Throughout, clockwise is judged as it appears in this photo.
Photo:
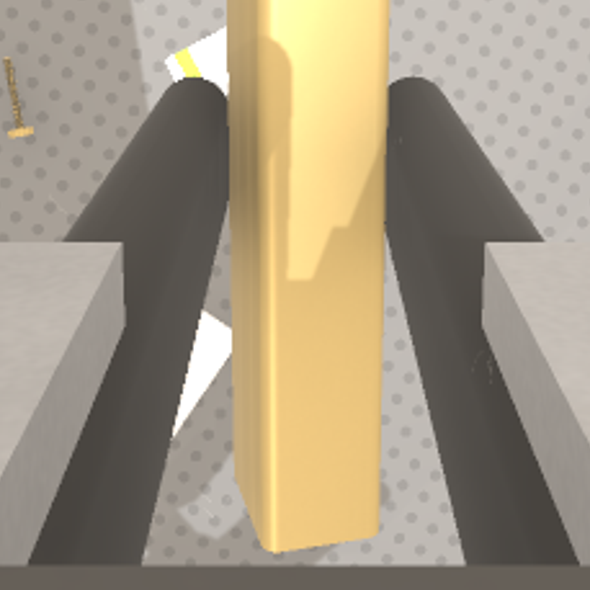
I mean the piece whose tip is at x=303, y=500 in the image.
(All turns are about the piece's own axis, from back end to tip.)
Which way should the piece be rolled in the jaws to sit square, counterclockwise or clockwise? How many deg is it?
15 deg clockwise
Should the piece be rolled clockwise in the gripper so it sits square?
yes
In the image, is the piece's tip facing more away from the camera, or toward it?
away
